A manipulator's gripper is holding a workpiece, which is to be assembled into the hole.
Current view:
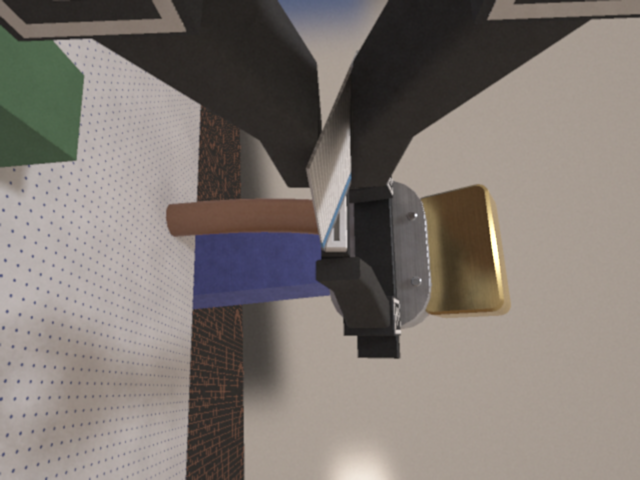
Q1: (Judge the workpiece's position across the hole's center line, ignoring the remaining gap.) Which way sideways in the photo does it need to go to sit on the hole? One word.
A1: left

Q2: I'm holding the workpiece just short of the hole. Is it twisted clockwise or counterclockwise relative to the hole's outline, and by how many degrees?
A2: Clockwise, 21 degrees.

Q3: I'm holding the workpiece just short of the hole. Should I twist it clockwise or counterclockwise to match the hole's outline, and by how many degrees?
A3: Counterclockwise, 21 degrees.

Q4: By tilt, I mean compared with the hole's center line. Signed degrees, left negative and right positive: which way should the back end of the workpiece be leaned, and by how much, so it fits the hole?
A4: +3°

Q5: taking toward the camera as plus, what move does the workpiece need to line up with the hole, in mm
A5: -4.9 mm

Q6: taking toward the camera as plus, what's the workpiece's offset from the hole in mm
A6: +4.9 mm

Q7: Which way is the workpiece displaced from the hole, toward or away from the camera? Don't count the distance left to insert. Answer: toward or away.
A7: toward

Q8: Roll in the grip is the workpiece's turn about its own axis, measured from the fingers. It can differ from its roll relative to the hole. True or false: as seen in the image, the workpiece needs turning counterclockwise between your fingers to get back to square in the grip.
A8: True

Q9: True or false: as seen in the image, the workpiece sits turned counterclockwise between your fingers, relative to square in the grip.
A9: False

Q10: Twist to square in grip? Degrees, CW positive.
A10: -21°
